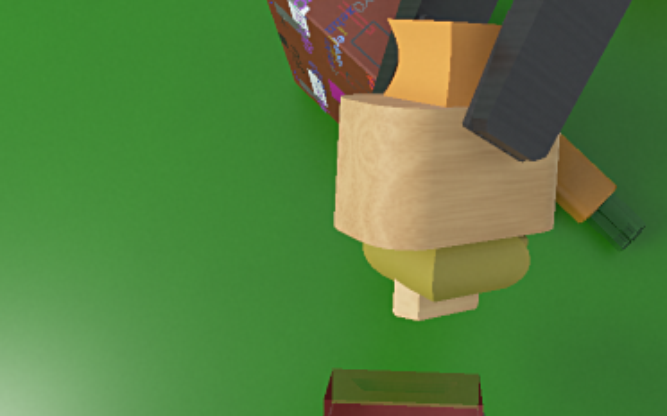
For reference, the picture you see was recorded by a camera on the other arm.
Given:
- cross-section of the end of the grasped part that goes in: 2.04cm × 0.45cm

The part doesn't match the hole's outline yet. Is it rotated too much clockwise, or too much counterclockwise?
It's rotated too much counterclockwise.
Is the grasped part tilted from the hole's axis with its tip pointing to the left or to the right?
left
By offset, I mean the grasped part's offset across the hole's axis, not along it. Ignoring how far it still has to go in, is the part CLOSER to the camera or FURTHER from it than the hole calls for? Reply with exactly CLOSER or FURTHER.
FURTHER
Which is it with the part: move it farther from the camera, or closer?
Move it closer to the camera, 4 mm.
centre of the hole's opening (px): (404, 386)
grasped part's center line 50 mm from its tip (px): (456, 58)
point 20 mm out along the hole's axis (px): (406, 285)
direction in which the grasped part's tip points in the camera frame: [-0.06, 1.00, 0.07]
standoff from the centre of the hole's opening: 0.014 m
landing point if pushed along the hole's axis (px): (440, 378)
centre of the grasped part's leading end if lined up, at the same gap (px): (405, 316)
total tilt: 2°
